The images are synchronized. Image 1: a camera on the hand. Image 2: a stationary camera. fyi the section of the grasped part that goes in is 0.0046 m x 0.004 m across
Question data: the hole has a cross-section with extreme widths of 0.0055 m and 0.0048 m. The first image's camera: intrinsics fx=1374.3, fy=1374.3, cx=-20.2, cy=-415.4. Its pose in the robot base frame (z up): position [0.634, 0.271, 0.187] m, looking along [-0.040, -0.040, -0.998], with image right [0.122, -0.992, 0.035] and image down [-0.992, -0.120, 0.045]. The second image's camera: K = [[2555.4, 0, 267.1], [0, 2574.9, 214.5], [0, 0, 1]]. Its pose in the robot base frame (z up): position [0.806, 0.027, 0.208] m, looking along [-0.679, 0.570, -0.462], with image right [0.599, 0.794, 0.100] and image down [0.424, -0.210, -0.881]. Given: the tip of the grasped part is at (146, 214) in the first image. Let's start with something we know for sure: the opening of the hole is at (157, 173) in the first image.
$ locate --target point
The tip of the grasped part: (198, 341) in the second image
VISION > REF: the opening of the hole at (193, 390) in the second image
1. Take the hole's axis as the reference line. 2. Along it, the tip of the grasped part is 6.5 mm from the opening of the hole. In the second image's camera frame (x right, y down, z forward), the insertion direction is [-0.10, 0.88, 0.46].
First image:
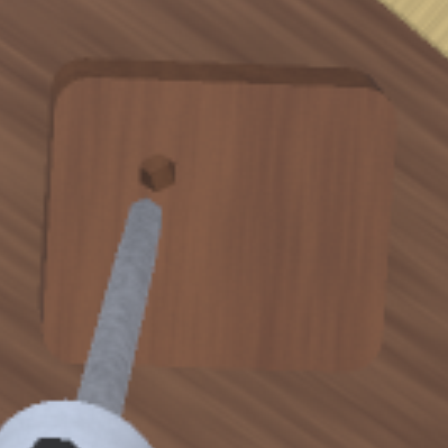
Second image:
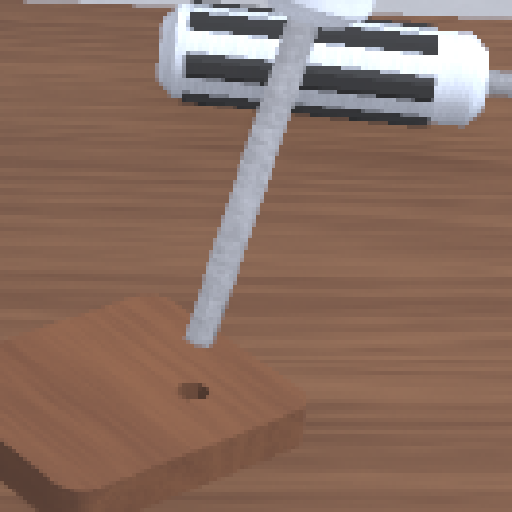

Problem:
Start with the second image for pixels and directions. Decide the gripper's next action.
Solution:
Tilt the grasped part's rear end 12 deg left and 10 deg to the near side, pivoting on its tip. Move the grasped part 3 mm to the near side. Then slide it straight in.
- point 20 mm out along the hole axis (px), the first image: (185, 251)
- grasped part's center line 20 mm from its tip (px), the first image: (126, 294)
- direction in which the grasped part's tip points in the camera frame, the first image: [0.23, -0.02, 0.97]
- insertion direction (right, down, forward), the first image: [-0.03, -0.04, 1.00]
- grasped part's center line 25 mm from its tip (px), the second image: (249, 188)
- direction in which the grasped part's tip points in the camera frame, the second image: [-0.30, 0.91, 0.29]
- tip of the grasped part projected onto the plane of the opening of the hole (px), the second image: (195, 379)
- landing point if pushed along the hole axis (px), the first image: (139, 190)
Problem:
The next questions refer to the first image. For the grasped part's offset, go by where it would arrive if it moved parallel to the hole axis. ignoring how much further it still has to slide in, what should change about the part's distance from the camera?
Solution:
make it closer
